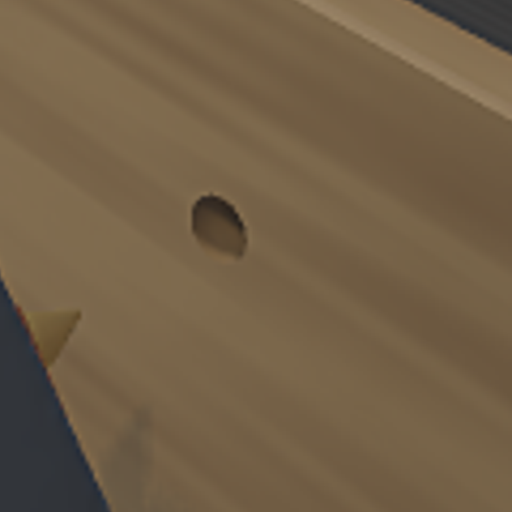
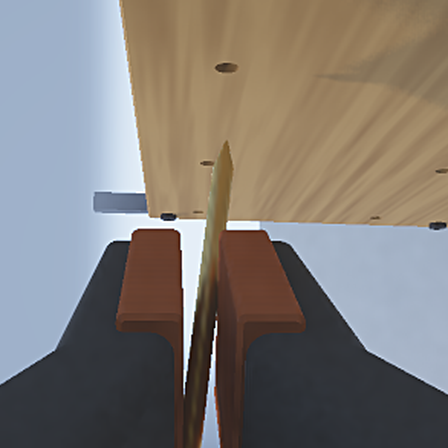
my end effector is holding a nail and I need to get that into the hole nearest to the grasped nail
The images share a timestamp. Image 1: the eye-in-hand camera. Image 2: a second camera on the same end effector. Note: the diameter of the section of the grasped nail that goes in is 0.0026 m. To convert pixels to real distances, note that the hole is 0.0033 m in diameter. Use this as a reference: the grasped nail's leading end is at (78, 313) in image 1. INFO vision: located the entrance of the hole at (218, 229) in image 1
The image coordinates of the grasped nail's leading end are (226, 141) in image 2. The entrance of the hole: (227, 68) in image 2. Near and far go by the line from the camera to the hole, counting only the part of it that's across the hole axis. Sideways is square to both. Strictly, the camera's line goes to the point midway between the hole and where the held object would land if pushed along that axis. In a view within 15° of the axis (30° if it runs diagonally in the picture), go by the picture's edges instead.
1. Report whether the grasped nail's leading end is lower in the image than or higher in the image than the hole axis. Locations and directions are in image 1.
Lower
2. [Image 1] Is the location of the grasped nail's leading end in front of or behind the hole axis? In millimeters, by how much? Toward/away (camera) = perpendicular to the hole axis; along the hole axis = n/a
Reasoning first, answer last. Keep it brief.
Image 1: leading end at (78, 313), hole at (218, 229)
Image 2: leading end at (226, 141), hole at (227, 68)
Let g be the gap along the axis, d the offset away from image 1's camera, and s the offset downward in image 1
s ≈ 1.4 mm
In image 1 it looks 6.9 mm out along the axis: 0.73 g + 0.68 d - 0.01 s = 6.9
In image 2 it looks 0.1 mm across the axis (right is positive): 0.68 d + 0.73 s = 0.1
Solving: g = 10.7 mm, d = -1.4 mm
So: 1.4 mm in front
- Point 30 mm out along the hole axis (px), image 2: (221, 292)
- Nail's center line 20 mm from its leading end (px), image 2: (209, 285)
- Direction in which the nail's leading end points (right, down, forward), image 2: [0.13, -0.92, 0.37]
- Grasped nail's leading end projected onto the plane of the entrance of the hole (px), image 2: (228, 62)
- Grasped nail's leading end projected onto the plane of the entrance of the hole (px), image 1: (249, 251)
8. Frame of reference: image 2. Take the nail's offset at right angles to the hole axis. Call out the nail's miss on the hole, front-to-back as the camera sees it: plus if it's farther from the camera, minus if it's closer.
-1.9 mm
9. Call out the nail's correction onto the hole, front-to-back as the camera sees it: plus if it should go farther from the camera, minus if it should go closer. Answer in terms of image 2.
+1.9 mm
